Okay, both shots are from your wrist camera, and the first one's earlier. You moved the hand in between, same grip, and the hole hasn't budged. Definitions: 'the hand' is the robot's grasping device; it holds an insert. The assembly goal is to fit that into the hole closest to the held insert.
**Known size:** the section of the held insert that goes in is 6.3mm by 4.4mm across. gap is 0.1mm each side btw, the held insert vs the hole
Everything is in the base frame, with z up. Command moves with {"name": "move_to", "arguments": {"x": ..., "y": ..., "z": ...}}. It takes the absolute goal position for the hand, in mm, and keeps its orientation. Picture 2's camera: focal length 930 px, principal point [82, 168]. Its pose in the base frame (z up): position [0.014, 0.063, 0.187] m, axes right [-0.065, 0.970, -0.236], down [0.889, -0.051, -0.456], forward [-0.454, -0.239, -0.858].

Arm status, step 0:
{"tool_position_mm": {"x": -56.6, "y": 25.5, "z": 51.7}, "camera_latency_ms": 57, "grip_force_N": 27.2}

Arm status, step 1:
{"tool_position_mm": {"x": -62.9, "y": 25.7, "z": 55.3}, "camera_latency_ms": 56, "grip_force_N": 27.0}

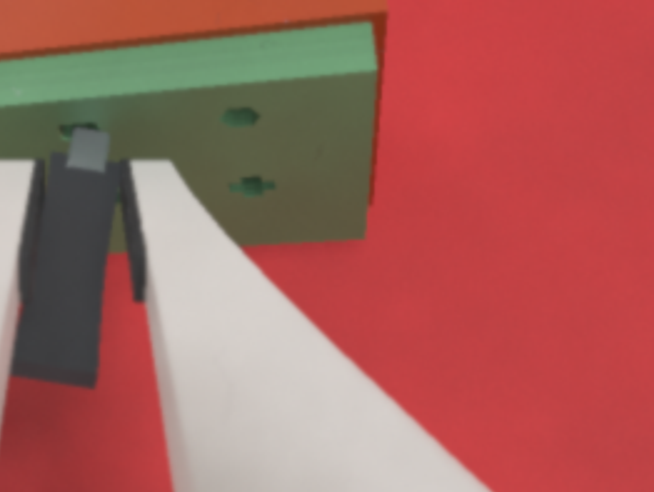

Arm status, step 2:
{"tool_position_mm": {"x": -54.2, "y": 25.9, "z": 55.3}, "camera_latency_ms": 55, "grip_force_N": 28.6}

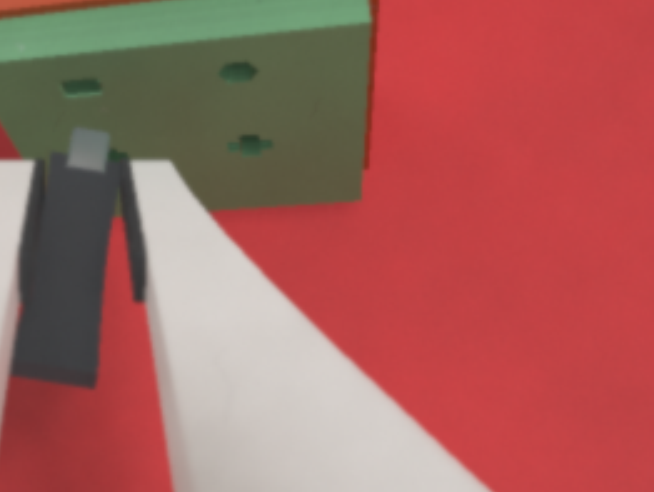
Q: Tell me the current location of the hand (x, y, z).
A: {"x": -54.2, "y": 25.9, "z": 55.3}

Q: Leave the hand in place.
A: {"name": "move_to", "arguments": {"x": -54.2, "y": 25.9, "z": 55.3}}

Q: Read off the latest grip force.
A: 28.6 N
